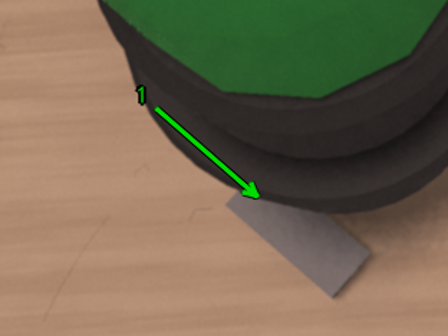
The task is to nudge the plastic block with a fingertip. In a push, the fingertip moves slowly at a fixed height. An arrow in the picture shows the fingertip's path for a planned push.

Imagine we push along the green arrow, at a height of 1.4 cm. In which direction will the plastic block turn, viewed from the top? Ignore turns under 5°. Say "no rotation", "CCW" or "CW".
no rotation
